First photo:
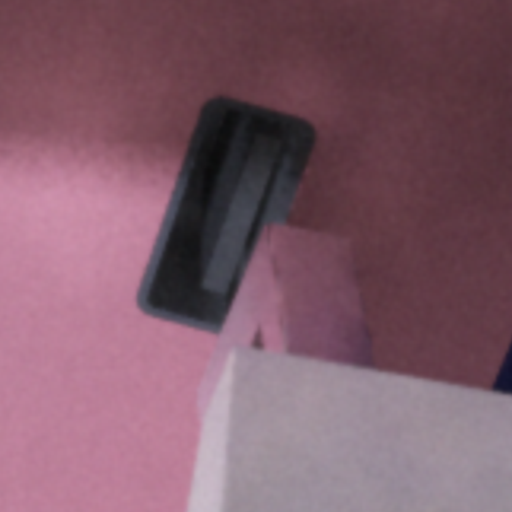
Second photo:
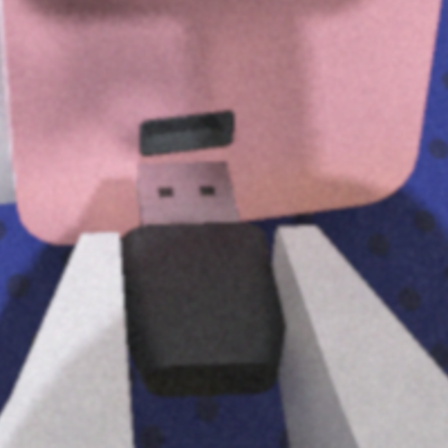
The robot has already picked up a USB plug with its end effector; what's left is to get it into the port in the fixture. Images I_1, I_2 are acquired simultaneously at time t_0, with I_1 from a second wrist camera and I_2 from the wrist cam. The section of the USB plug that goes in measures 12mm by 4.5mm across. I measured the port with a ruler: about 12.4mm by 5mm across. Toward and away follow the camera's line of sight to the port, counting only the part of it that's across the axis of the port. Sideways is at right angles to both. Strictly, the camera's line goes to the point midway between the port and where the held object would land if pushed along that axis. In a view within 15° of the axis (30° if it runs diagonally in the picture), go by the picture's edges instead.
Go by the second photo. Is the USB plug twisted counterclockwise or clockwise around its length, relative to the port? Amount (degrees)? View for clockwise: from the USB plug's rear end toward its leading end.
Counterclockwise, 1°

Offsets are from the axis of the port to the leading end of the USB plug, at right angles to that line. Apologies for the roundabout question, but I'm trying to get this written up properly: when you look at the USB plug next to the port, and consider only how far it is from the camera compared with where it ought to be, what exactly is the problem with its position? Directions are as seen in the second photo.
It's too far from the camera

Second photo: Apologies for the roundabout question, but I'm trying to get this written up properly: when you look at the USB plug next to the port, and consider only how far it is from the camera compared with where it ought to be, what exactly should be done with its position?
Move it closer to the camera

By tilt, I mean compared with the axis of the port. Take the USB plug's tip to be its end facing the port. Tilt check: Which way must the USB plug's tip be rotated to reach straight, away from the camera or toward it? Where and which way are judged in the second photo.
The tip must be rotated 4° away from the camera.

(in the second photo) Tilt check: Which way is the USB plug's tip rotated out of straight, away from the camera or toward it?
The tip is rotated 4° toward the camera.
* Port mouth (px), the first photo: x=224, y=218
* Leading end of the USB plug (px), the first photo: x=272, y=315
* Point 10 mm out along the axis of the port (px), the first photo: x=226, y=326
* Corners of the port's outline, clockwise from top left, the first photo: x=214, y=103, x=308, y=129, x=234, y=329, x=143, y=304
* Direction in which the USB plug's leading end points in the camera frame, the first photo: [-0.02, -0.54, 0.84]
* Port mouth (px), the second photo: x=187, y=133
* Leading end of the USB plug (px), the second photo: x=181, y=173
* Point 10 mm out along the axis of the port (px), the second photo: x=207, y=176
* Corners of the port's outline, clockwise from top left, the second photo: x=142, y=123, x=231, y=112, x=230, y=143, x=142, y=153
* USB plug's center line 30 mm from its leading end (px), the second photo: x=210, y=371
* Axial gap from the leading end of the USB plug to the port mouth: 4.7 mm
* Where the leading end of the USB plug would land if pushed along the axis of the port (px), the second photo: x=173, y=153
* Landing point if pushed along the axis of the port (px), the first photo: x=269, y=265
